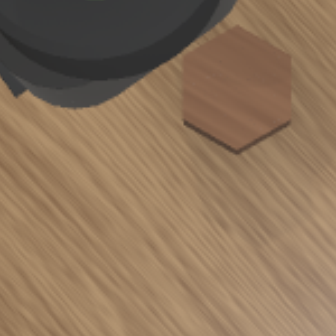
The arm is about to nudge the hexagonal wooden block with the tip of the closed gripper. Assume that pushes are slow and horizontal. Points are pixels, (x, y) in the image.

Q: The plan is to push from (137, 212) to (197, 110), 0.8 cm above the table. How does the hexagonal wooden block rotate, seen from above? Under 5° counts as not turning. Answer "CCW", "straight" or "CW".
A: CW
